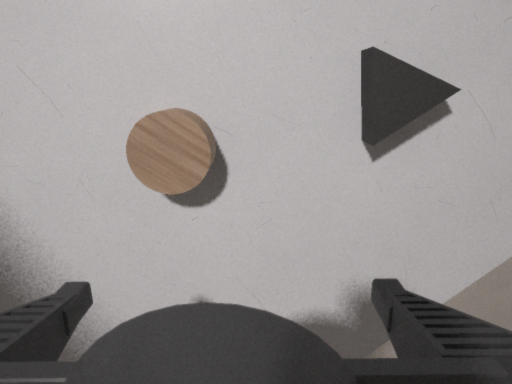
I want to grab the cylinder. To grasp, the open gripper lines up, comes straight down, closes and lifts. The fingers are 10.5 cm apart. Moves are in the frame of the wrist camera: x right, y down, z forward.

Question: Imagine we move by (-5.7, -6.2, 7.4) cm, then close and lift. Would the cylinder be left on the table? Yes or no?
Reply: No

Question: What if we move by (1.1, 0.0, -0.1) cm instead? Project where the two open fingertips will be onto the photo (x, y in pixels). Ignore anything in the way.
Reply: (120, 293) and (402, 290)

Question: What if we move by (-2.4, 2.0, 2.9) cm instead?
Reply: (70, 317) and (298, 315)

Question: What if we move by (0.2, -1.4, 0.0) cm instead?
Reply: (97, 256) and (376, 253)

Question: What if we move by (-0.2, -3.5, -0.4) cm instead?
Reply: (81, 201) and (368, 197)
